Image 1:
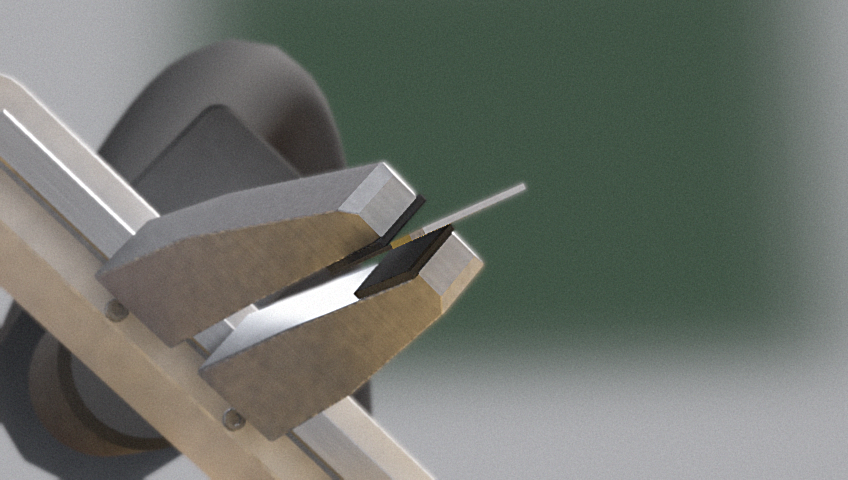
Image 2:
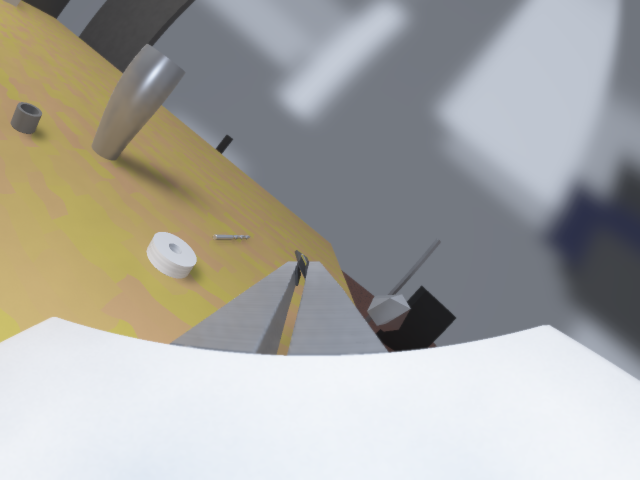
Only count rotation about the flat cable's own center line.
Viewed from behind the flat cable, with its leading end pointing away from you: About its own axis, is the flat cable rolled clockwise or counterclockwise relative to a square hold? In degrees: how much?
23° counterclockwise
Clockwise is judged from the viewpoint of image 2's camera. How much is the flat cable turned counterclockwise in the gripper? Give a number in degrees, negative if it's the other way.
23
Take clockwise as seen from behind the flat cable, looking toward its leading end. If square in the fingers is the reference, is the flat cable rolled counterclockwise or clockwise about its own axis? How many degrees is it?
23° counterclockwise
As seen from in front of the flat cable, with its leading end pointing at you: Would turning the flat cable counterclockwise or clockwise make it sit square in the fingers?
Counterclockwise
